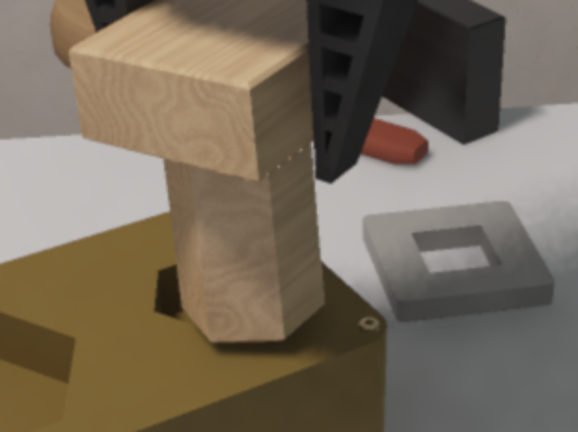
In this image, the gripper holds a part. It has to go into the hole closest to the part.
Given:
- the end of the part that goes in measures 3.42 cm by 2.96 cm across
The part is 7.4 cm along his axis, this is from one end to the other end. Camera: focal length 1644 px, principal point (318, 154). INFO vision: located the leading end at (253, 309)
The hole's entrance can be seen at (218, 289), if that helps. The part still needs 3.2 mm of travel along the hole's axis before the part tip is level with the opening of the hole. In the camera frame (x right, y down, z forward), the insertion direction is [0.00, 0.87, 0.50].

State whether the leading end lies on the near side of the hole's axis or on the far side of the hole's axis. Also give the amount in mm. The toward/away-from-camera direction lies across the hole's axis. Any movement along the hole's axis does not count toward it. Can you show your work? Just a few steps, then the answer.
Leading end at (253, 309), hole at (218, 289)
Gap along the axis ≈ 3.2 mm
Pushed straight in, it lands at (254, 320)
Its miss has a component of 32.4 px to the near side
Scale that way ≈ 2.38 px/mm
Offset = 32.4 / 2.38 = 13.6 mm
Final answer: 13.6 mm to the near side

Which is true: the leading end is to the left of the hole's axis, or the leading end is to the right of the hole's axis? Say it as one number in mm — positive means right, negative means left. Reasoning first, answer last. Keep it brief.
Leading end at (253, 309), hole at (218, 289)
Gap along the axis ≈ 3.2 mm
Pushed straight in, it lands at (254, 320)
Its miss has a component of 34.4 px right
Scale that way ≈ 4.12 px/mm
Offset = 34.4 / 4.12 = 8.3 mm
Final answer: 8.3

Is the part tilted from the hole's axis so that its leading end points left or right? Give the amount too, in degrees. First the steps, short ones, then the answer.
Leading end at (253, 309)
50 mm back along its center line: (233, 121)
If it were straight, that would be at (250, 126)
The difference has a component of 16.2 px left
At about 4.47 px/mm, that's 16.2 / 4.47 = 3.6 mm
Its rear end leans asin(3.6 / 50) = 4° that way, so its leading end points right
Final answer: 4 degrees right

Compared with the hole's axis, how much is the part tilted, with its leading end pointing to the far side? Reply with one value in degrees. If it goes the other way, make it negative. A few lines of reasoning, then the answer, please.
If it were straight, the part would be seen about 55° from end-on
It's seen about 58° from end-on
Its rear end leans 58 - 55 = 3° to the far side, so its leading end points to the near side
Final answer: -3

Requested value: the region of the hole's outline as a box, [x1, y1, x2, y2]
[154, 252, 281, 329]
